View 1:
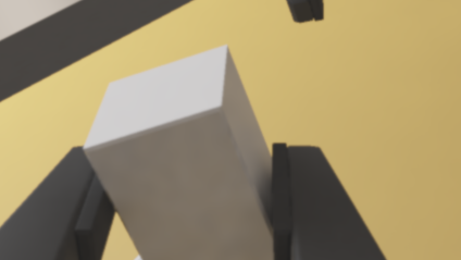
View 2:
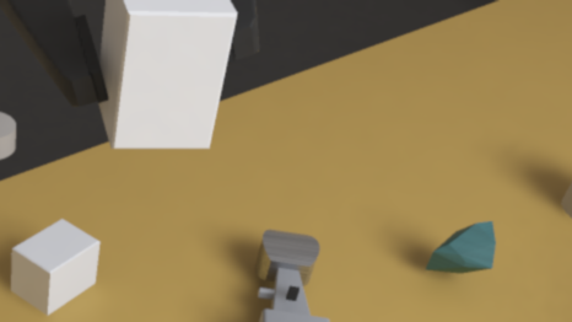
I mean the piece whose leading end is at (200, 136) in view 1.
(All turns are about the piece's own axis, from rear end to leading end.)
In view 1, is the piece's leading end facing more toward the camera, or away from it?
away
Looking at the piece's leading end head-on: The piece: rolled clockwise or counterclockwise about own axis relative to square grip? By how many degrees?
clockwise, 19.1°
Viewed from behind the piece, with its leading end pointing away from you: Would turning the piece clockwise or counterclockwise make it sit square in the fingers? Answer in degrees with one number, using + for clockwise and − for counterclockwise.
19.1
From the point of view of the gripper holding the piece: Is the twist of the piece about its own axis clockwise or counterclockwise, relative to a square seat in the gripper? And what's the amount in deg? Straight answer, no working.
counterclockwise, 19.1°
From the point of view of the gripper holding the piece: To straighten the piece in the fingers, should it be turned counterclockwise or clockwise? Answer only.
clockwise
